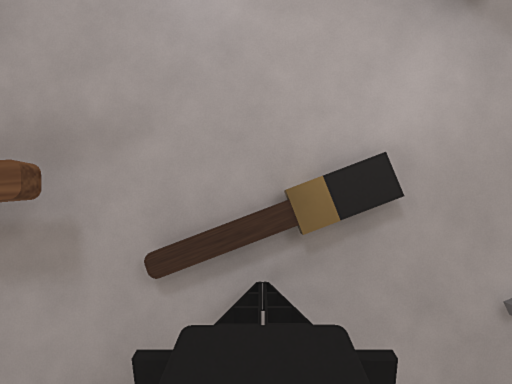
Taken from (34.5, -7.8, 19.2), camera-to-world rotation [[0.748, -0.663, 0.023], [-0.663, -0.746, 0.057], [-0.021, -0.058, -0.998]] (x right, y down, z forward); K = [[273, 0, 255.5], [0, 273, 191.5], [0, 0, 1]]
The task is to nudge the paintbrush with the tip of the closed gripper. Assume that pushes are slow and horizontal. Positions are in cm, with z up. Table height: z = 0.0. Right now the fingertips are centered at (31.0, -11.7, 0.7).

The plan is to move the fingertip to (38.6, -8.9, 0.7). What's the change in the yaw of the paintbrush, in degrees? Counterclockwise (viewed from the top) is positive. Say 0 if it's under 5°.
13

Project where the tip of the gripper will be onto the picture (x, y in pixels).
(318, 179)

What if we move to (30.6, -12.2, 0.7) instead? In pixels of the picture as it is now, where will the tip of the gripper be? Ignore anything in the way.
(261, 296)
